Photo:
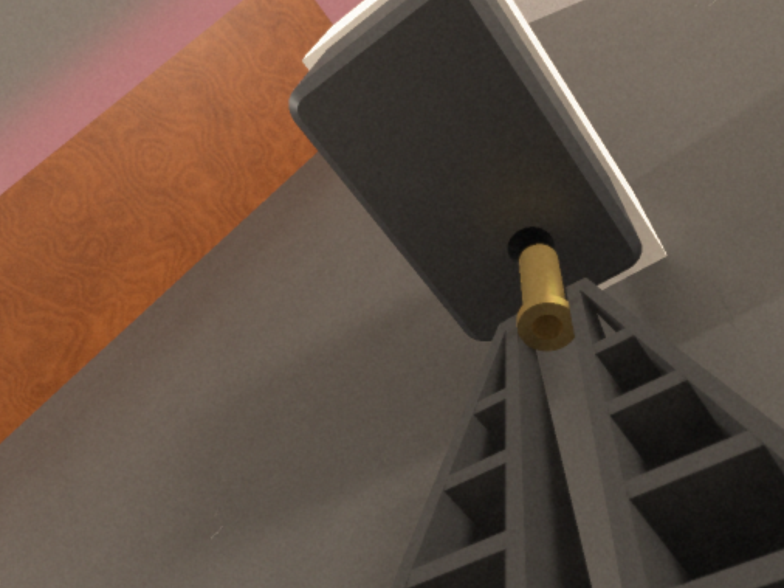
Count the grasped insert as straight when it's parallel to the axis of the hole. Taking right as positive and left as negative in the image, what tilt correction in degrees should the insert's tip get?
-1.5°
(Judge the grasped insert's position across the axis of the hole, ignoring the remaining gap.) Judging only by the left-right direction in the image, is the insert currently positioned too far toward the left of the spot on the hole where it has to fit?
No
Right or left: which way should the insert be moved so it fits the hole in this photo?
left
